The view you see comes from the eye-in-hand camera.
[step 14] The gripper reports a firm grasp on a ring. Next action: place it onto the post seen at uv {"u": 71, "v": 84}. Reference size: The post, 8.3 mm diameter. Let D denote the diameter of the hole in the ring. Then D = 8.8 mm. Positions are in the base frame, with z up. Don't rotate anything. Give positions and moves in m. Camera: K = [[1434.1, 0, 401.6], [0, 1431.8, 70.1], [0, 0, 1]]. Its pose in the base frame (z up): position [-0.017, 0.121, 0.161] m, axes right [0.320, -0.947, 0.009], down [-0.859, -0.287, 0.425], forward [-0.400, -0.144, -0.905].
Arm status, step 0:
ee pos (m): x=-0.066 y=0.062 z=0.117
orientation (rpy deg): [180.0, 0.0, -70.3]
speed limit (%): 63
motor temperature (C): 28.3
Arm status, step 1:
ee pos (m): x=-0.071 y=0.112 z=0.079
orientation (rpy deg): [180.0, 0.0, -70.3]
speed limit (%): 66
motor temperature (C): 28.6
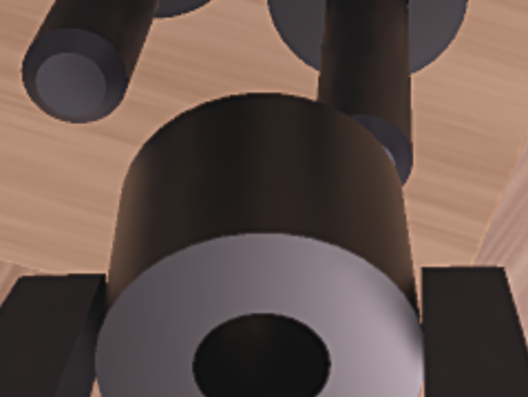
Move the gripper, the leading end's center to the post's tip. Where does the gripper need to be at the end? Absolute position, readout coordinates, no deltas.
x=-0.070 y=0.129 z=0.071

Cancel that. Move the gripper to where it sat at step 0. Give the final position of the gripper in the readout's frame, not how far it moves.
x=-0.066 y=0.062 z=0.117

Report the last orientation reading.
[180.0, 0.0, -70.3]
